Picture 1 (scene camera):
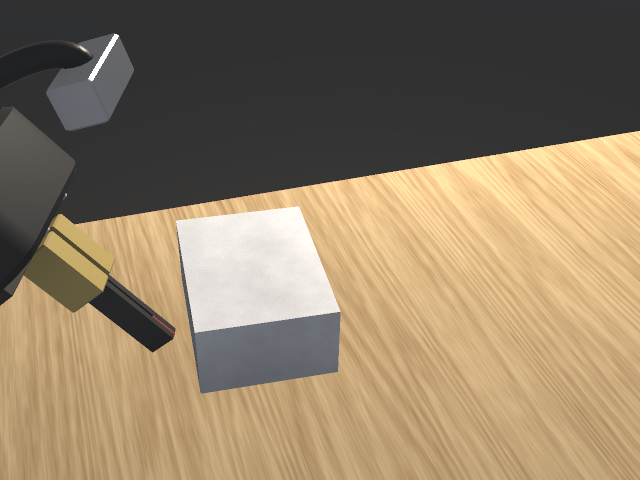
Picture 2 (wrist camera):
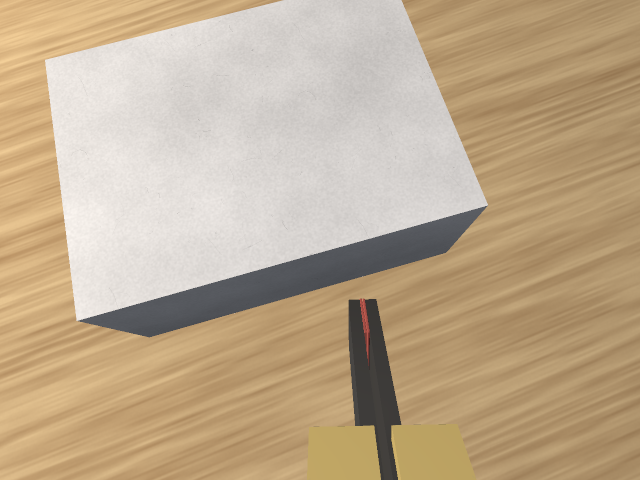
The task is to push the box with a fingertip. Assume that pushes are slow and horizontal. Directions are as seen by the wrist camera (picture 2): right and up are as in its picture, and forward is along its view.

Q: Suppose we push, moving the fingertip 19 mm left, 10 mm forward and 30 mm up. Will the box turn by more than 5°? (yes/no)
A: no
